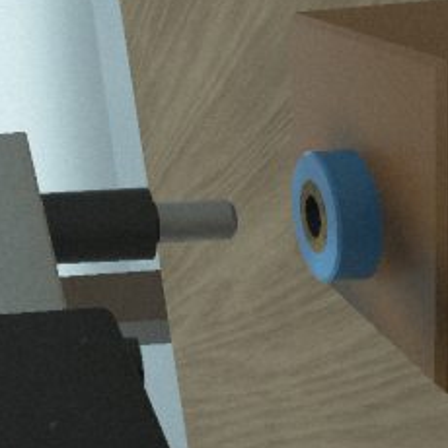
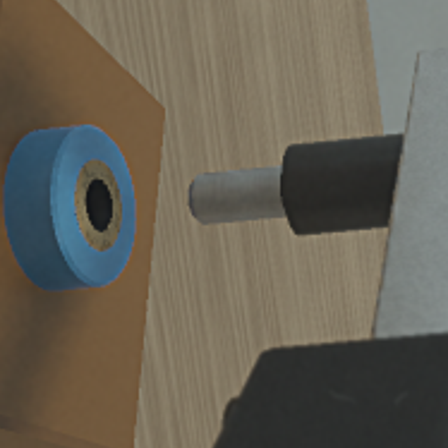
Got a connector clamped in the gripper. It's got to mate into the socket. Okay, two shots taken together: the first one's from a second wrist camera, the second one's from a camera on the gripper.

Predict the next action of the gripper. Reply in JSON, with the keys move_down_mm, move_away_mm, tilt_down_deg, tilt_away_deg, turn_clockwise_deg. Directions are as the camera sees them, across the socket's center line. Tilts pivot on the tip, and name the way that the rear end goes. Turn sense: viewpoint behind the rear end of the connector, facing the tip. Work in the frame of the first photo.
{"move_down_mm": 0.5, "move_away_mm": 0.4, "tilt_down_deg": 1, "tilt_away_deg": 0, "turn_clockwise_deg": 0}
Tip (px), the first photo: (233, 218)
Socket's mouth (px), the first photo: (313, 216)
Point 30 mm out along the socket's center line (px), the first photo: (84, 232)
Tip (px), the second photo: (195, 199)
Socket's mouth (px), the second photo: (99, 205)
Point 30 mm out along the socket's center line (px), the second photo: (373, 177)
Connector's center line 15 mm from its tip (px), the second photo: (333, 186)
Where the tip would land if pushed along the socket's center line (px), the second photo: (101, 209)
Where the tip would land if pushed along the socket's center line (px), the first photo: (314, 213)
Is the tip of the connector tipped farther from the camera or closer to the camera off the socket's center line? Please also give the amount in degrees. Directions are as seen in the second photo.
1.1° closer
